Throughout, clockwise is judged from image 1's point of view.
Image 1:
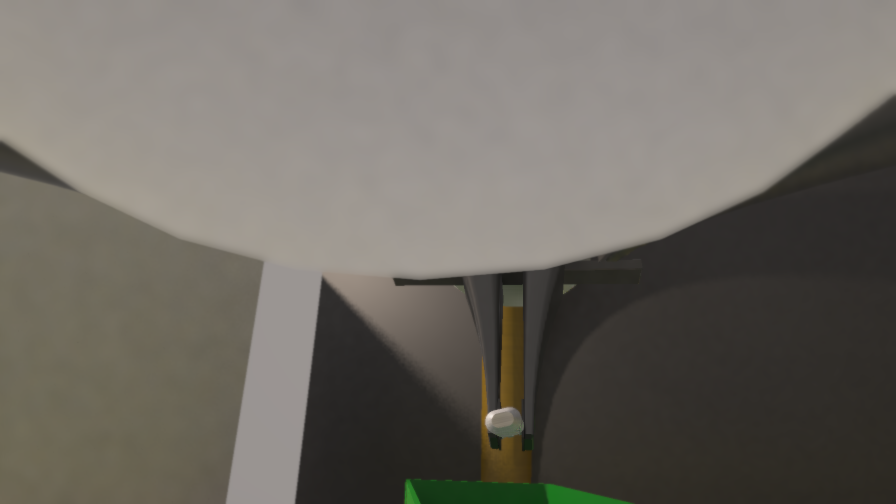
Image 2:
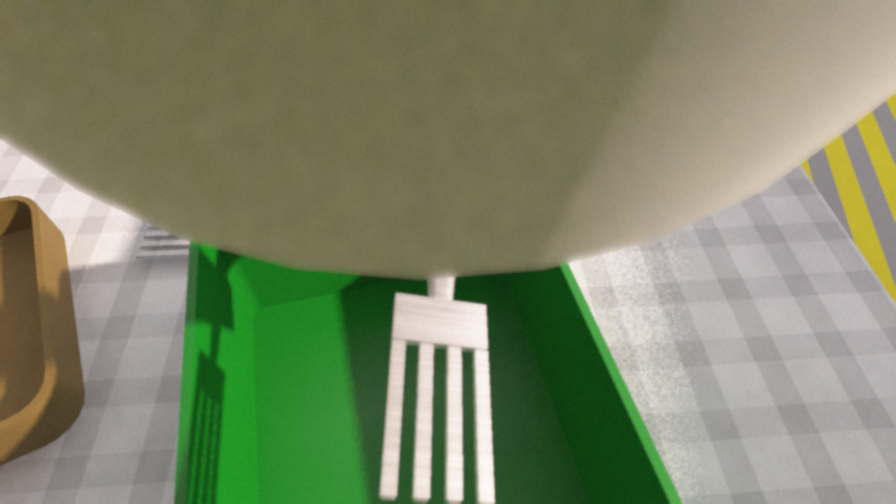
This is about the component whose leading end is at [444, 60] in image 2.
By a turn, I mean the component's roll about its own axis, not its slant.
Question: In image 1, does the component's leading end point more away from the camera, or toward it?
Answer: toward
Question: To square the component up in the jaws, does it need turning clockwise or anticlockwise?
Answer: clockwise
